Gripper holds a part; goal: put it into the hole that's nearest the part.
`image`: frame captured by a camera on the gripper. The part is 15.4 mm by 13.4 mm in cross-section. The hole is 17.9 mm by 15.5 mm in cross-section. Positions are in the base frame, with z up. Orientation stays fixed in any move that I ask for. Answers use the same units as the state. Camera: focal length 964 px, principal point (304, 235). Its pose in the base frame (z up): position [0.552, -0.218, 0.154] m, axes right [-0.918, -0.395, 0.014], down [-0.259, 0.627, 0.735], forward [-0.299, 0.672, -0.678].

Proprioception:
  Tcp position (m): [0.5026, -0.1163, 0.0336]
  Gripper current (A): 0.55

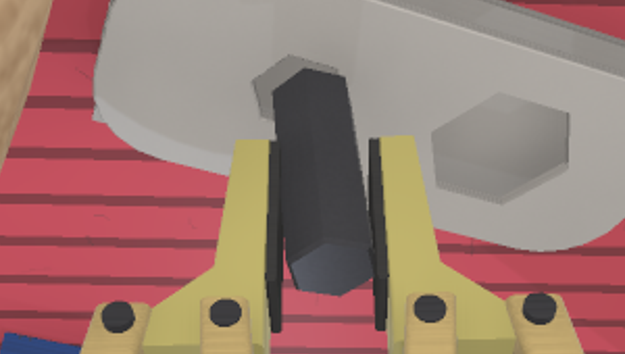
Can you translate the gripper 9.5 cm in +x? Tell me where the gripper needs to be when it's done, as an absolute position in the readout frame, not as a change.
[0.5976, -0.1163, 0.0336]
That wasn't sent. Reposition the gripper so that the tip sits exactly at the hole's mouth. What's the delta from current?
[0.0018, 0.0023, -0.0023]
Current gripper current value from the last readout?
0.55 A
